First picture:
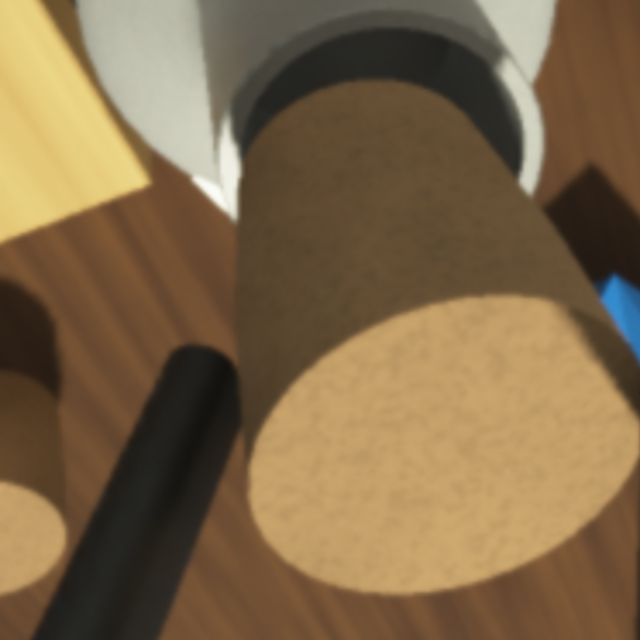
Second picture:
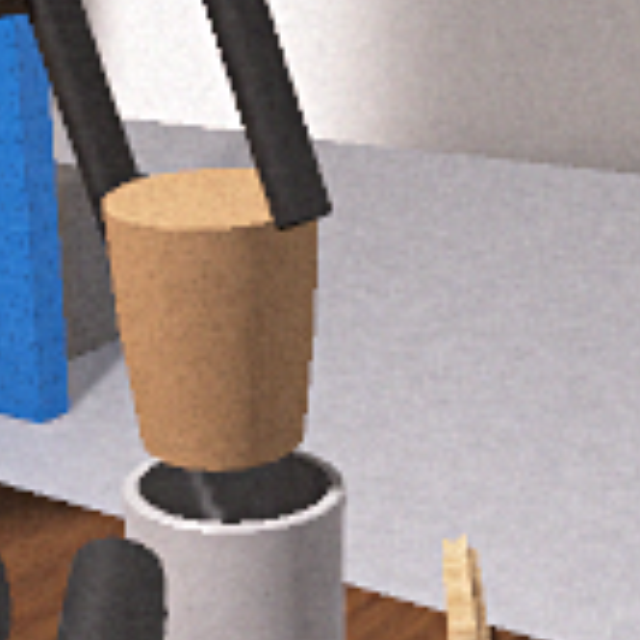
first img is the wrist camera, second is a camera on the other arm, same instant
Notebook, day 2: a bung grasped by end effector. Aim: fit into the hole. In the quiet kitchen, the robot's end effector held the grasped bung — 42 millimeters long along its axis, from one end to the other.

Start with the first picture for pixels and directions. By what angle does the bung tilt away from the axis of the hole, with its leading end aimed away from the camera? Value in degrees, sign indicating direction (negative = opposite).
-3.7

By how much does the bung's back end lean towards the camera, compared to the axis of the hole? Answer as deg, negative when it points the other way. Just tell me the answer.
-3.7

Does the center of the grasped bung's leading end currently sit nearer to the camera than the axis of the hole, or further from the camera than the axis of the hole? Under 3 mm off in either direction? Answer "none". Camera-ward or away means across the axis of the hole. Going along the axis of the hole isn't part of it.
none

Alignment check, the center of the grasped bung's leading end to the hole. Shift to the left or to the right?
right

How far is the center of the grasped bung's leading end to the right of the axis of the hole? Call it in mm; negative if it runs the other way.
-3.3
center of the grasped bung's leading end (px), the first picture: (367, 193)
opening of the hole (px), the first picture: (387, 161)
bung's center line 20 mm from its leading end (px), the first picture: (406, 302)
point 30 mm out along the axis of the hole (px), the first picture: (440, 305)
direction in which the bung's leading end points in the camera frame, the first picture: [-0.34, -0.59, 0.73]
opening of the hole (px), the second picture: (234, 482)
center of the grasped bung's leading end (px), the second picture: (223, 434)
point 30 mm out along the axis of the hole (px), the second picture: (231, 314)
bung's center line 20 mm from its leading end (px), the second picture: (217, 325)
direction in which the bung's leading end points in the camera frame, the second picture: [0.04, 0.90, 0.43]
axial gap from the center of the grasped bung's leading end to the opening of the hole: 7.7 mm
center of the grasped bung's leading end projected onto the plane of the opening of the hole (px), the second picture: (224, 475)
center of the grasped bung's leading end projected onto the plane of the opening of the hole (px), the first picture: (357, 160)

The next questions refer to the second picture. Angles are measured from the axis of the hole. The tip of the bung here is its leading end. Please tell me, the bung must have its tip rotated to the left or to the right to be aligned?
To the left.
